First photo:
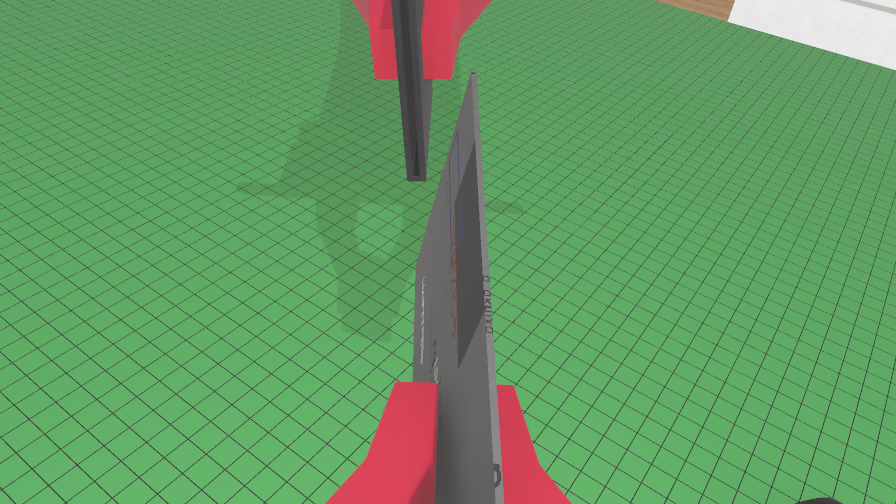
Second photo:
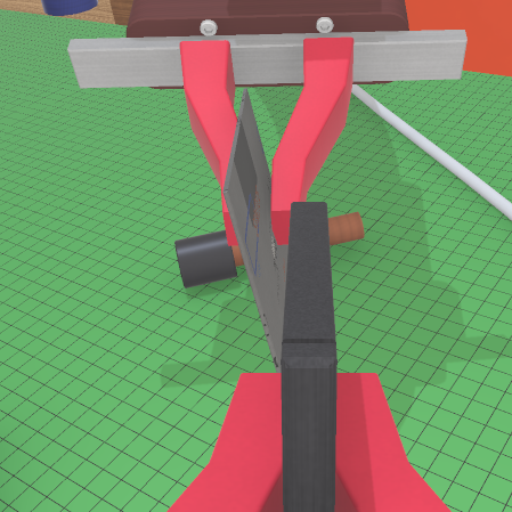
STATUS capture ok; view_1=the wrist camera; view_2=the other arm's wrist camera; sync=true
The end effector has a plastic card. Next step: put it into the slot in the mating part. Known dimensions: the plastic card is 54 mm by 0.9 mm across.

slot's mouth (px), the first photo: [409, 86]
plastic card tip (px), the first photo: [441, 182]
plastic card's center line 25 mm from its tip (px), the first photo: [442, 280]
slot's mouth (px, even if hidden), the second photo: [309, 387]
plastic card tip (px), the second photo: [265, 328]
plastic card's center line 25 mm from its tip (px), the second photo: [267, 269]
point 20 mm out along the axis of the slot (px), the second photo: [309, 320]
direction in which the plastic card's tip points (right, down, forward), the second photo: [0.04, 0.37, -0.93]
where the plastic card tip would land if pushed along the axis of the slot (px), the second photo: [256, 414]
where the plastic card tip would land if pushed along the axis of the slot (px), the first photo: [445, 104]
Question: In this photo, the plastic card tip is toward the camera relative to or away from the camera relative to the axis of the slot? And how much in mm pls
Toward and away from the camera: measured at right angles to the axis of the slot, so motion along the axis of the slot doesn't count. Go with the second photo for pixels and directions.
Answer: away, 5 mm
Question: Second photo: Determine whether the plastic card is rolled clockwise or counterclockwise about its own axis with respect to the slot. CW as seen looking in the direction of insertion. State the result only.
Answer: clockwise
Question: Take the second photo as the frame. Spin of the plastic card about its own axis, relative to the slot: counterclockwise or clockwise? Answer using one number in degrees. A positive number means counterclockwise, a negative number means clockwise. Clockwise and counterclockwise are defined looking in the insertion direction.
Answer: -13
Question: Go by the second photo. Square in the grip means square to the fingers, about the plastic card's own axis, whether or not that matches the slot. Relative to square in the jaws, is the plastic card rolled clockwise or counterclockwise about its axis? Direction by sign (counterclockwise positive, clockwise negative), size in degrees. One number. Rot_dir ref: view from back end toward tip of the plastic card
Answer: -12
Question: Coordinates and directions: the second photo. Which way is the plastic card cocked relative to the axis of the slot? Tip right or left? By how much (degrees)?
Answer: right, 2°
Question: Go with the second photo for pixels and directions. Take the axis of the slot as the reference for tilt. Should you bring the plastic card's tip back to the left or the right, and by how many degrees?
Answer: The left, 2°
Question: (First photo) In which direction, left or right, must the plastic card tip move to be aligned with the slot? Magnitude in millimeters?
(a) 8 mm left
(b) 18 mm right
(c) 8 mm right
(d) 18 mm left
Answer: a
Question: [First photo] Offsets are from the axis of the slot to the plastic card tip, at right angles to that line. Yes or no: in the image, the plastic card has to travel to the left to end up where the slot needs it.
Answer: Yes
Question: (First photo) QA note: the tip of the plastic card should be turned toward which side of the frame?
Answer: Right
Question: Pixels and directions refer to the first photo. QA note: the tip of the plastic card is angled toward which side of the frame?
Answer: Left
